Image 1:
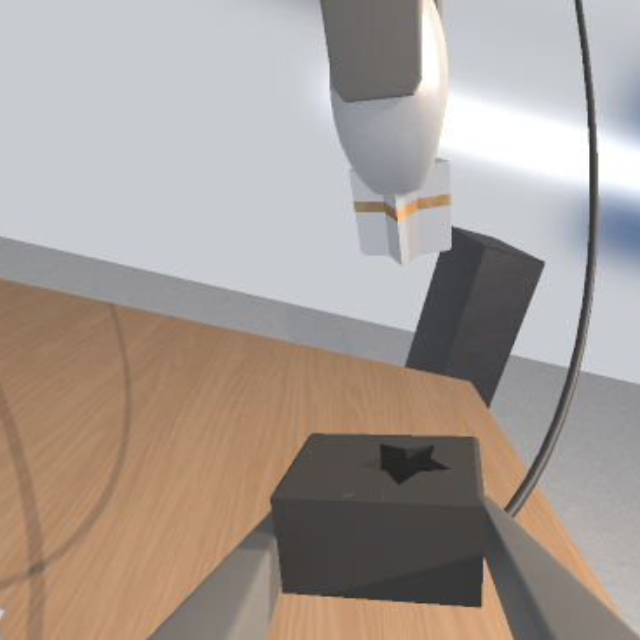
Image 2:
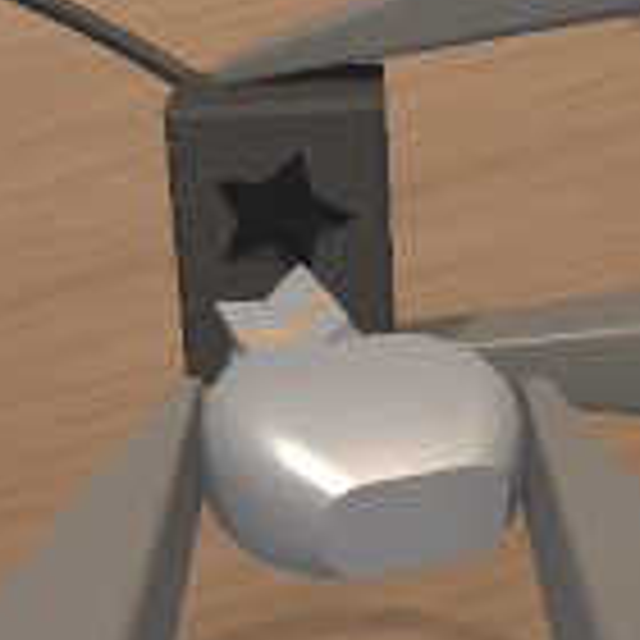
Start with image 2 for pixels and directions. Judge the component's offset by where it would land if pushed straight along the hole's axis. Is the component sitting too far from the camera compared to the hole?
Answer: No
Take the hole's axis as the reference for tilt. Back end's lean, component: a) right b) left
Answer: a
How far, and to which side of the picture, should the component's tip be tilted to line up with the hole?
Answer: 20° to the right
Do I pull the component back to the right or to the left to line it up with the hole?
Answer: left
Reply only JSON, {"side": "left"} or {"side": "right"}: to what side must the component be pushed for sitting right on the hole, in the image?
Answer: {"side": "left"}
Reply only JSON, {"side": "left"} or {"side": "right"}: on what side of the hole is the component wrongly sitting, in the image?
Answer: {"side": "right"}
